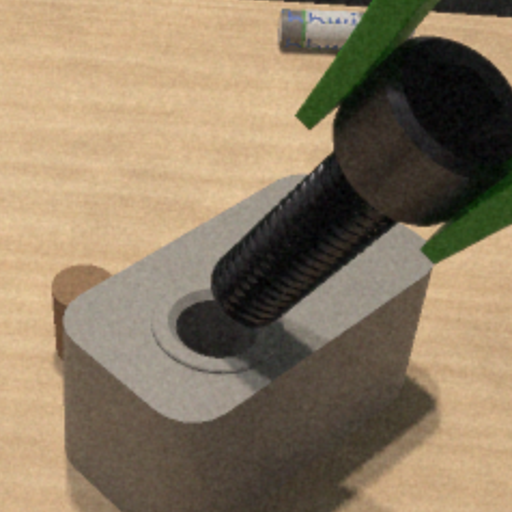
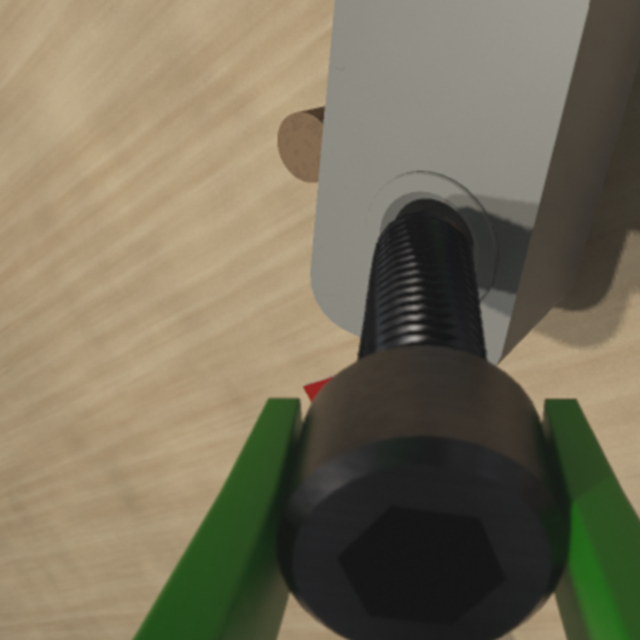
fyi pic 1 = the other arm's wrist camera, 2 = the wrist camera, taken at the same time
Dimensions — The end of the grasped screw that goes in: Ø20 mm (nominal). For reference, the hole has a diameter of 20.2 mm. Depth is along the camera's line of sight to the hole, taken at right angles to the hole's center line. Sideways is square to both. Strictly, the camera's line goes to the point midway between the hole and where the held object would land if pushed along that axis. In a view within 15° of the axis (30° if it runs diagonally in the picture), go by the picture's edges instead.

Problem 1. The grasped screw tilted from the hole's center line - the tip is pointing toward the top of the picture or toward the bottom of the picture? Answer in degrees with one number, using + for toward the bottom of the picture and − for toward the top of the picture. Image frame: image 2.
-19

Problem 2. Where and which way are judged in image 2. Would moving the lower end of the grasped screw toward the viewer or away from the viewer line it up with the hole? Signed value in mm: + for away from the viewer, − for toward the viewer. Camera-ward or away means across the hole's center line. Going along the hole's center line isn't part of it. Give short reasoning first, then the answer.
Image 2: tip at (422, 257), hole at (427, 247)
Image 1: tip at (245, 291), hole at (217, 322)
Let g be the gap along the axis, d the offset away from image 2's camera, and s the offset downward in image 2
s ≈ 1.2 mm
In image 2 it looks 1.9 mm out along the axis: 0.58 g + 0.81 d = 1.9
In image 1 it looks 7.9 mm out along the axis: 0.72 g - 0.1 d - 0.69 s = 7.9
Solving: g = 11.3 mm, d = -5.8 mm
Answer: 5.8

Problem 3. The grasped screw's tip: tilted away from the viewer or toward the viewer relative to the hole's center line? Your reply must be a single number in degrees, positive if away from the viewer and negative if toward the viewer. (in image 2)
23
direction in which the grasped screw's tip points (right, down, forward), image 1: [-0.38, 0.42, 0.82]
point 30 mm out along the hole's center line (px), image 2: (348, 299)
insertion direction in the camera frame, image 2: [0.49, -0.40, 0.78]
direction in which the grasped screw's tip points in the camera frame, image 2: [0.00, -0.47, 0.88]
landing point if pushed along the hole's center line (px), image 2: (449, 239)
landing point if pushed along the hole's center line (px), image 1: (241, 326)
